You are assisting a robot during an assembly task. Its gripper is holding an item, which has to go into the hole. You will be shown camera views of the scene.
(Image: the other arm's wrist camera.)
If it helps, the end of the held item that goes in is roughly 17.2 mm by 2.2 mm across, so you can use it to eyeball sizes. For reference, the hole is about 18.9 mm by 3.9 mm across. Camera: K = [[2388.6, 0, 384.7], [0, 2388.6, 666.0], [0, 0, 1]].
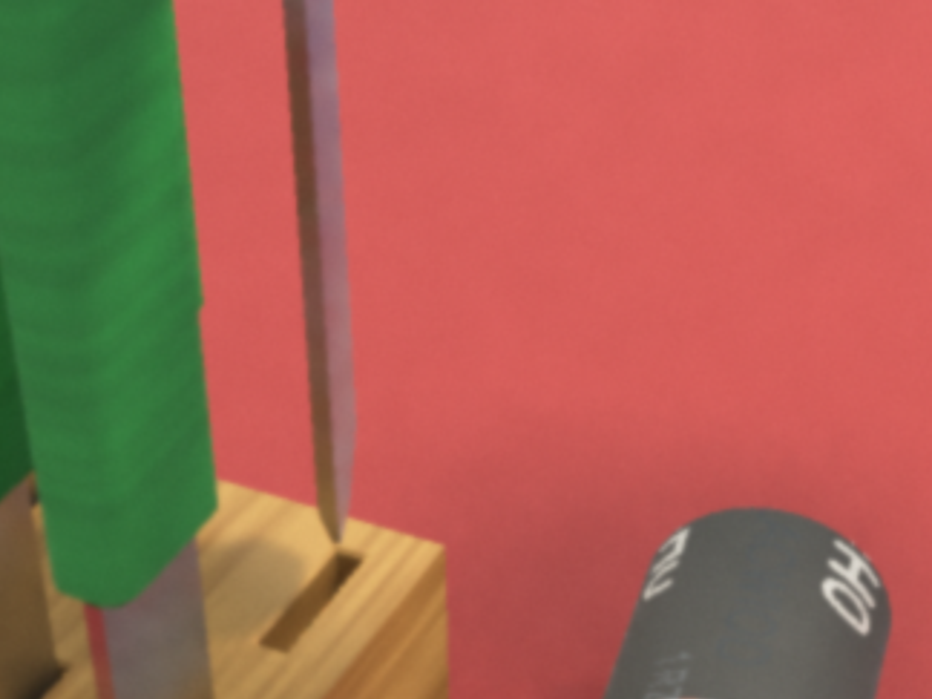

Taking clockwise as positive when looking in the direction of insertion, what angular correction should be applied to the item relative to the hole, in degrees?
21°

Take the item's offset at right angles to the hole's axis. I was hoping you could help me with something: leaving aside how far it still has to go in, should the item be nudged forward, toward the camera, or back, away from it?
forward

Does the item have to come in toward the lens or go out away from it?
in

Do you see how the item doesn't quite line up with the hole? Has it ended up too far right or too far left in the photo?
It's ended up too far right.

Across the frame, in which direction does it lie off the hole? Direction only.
right
